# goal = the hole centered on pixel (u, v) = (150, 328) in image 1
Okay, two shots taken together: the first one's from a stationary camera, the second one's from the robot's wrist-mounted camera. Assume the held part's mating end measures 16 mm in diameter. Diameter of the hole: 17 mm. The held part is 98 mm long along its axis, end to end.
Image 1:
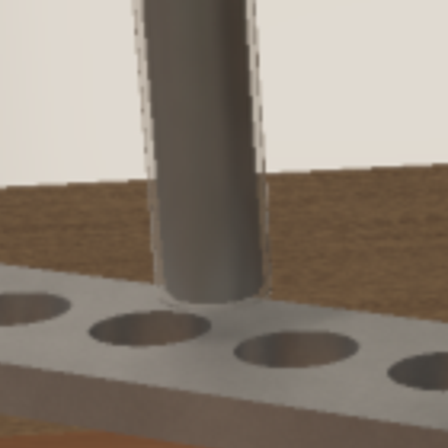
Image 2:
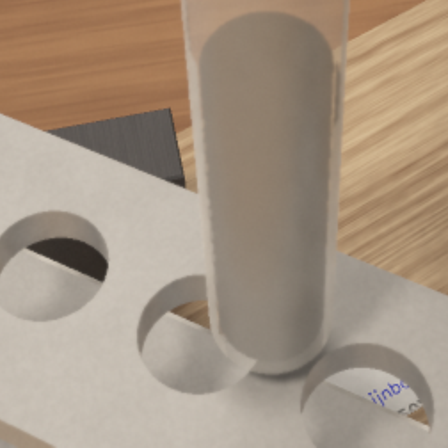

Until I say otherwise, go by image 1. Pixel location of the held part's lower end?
[215, 297]
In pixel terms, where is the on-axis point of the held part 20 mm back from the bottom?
[204, 151]
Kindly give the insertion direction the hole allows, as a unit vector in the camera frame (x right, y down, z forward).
[0.02, 0.90, 0.44]
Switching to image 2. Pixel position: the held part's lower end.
[271, 318]
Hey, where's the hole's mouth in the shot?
[200, 332]
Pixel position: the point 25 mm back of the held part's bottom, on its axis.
[269, 216]
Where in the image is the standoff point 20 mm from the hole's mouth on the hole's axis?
[192, 255]
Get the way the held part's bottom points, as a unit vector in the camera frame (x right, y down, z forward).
[0.01, 0.70, 0.72]
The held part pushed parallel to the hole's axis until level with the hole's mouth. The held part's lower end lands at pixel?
[271, 334]
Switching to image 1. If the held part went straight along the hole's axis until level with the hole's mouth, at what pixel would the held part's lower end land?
[217, 328]
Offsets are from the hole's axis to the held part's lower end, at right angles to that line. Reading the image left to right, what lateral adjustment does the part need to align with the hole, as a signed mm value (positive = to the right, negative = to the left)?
-9.2 mm
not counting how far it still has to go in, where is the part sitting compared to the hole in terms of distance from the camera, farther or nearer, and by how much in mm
nearer, 2.0 mm
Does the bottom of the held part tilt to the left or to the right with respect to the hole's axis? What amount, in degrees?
0.0°
